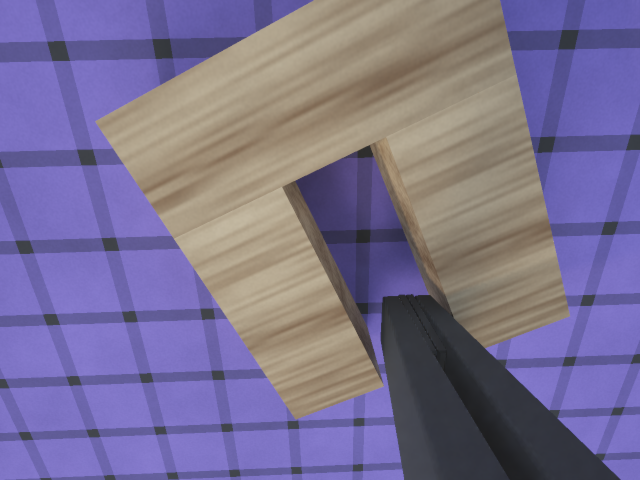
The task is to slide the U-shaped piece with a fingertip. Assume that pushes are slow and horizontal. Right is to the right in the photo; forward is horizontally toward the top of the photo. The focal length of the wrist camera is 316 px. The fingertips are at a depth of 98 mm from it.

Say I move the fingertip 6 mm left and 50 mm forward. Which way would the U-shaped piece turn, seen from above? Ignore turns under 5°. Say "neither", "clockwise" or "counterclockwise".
counterclockwise

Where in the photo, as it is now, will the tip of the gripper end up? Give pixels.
(399, 149)

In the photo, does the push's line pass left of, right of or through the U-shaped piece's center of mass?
Right of it

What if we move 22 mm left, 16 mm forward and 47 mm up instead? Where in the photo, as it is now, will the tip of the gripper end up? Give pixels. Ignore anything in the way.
(356, 401)

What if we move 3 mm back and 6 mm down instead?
(398, 313)

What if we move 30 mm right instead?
(498, 314)
